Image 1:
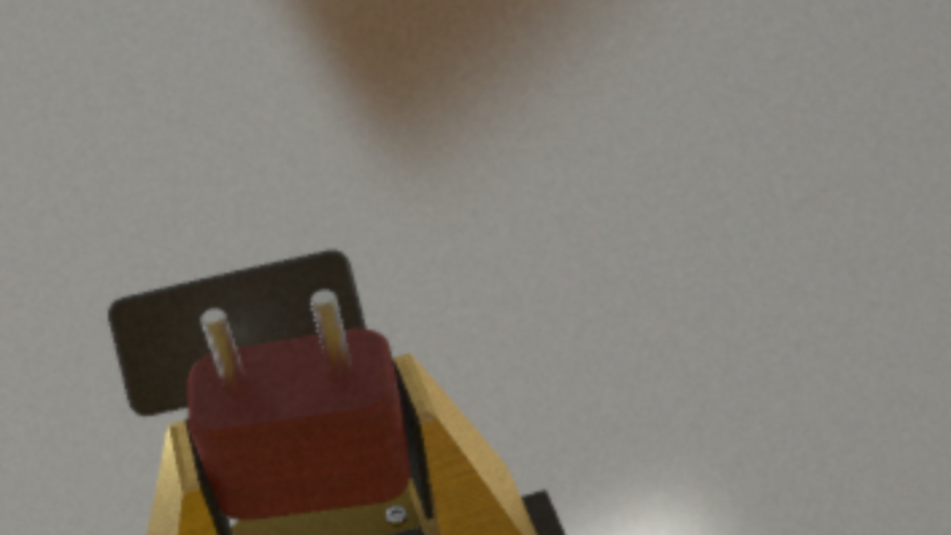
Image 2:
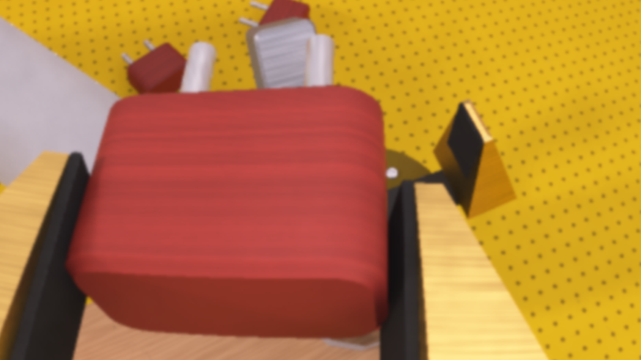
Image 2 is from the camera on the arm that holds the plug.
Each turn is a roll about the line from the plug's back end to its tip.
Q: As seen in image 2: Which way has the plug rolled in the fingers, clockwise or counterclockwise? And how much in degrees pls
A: counterclockwise, 10.8°

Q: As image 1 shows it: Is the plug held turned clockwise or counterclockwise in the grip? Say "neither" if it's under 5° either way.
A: clockwise

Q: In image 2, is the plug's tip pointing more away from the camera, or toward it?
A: away

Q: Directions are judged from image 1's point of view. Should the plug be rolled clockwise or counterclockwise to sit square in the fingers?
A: counterclockwise
